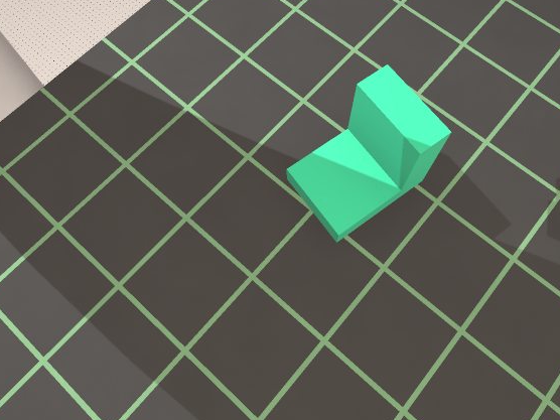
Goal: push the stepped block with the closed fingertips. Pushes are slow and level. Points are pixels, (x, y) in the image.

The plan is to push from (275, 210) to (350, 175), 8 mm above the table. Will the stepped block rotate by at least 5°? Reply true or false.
false
